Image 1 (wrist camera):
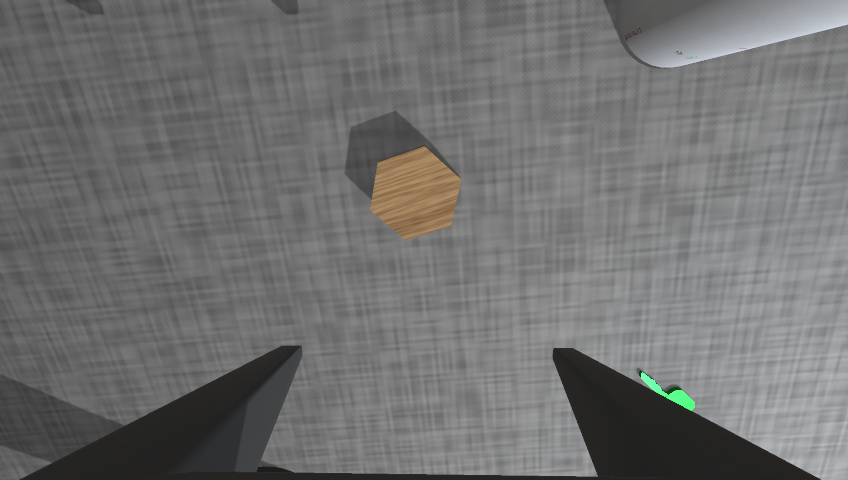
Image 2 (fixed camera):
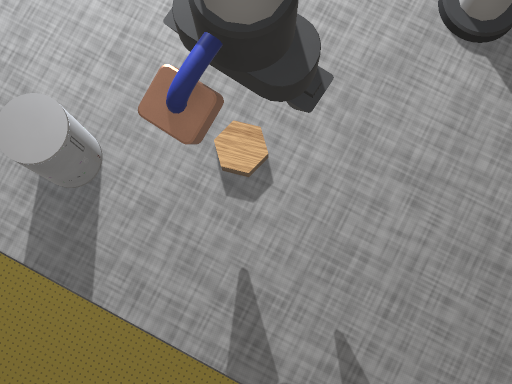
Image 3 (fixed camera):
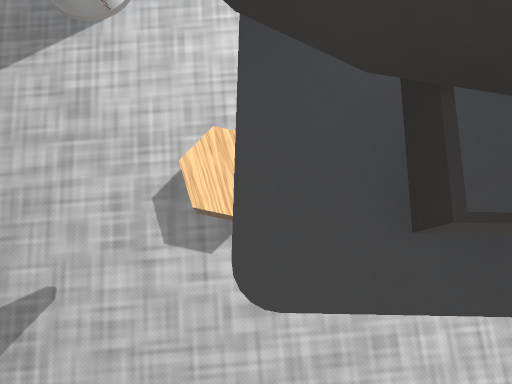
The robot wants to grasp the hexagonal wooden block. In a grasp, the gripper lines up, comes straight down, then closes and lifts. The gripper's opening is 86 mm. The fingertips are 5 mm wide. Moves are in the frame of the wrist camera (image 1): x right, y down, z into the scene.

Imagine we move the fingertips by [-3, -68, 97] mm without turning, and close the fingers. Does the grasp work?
No.
